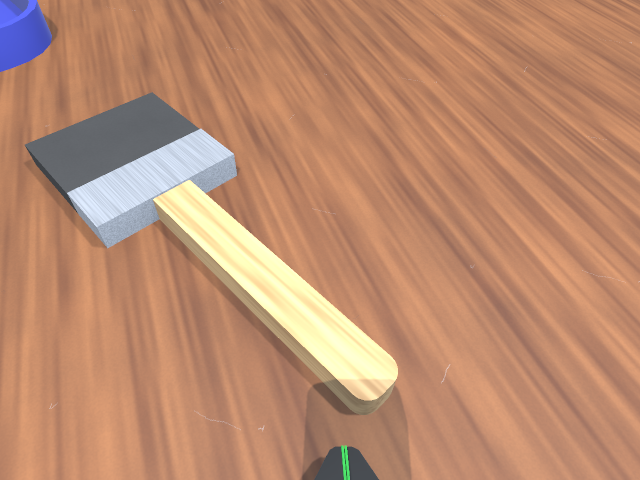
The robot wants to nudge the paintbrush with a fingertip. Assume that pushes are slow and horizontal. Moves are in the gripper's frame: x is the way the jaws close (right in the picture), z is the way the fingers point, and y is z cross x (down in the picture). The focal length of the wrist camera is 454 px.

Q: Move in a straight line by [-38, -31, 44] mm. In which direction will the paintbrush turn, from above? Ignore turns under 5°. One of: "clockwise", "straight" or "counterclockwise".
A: straight

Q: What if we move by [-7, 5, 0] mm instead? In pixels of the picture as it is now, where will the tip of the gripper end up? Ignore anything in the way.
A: [320, 465]

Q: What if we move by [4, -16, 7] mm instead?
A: [359, 389]
